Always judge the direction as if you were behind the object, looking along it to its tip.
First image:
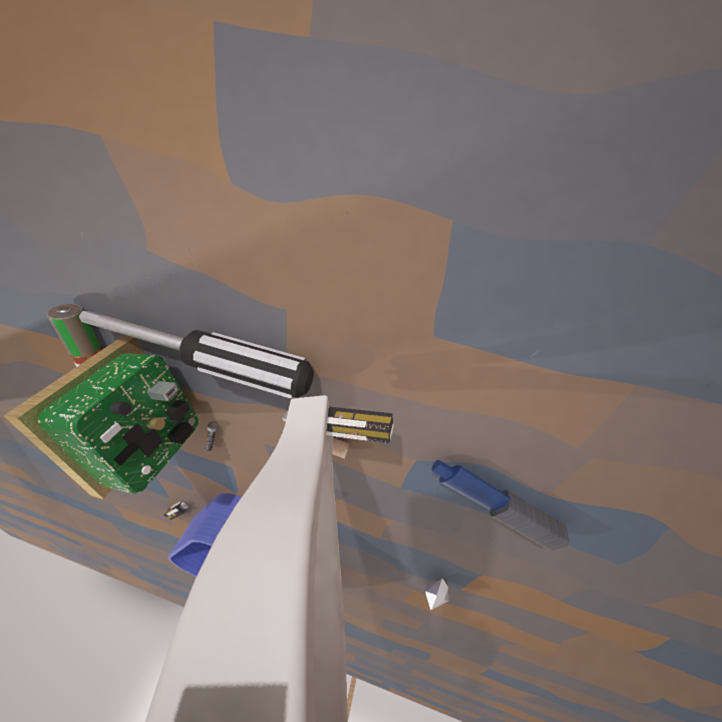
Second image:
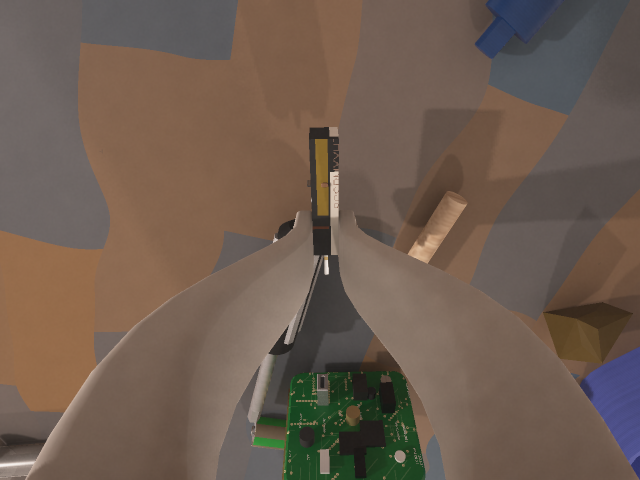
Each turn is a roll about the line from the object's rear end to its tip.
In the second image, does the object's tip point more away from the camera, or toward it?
Away
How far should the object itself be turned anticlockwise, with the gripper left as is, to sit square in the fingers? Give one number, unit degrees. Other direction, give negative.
0
